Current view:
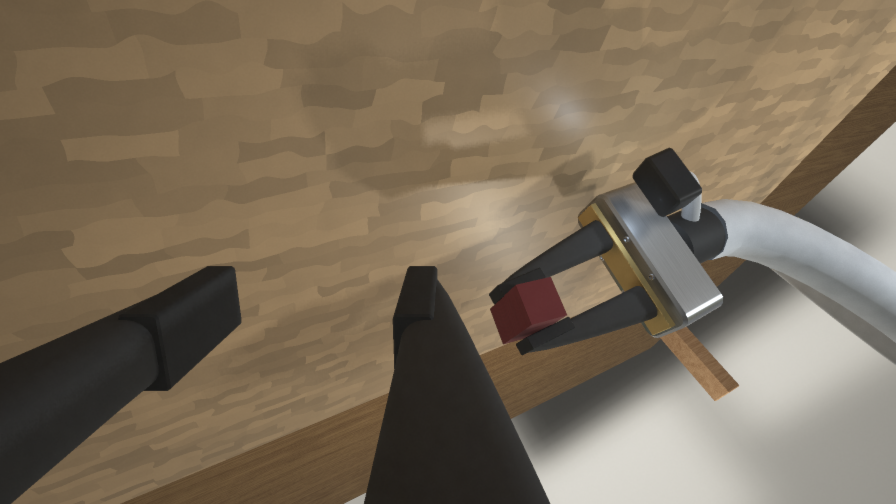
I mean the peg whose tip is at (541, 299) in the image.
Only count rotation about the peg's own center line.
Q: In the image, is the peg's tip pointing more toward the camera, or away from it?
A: toward
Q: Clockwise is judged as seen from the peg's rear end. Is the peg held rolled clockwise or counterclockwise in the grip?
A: counterclockwise
